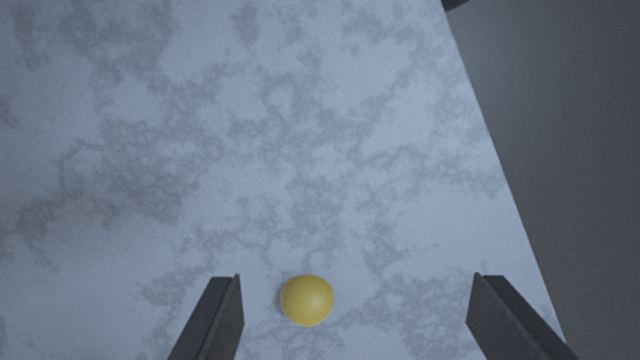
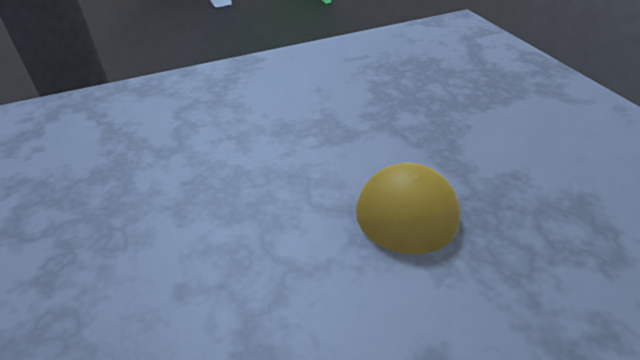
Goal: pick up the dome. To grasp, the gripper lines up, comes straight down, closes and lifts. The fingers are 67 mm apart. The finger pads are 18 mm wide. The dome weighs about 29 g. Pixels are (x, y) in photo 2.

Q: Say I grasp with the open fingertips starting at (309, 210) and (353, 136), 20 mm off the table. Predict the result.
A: The fingers miss it, and close on air.
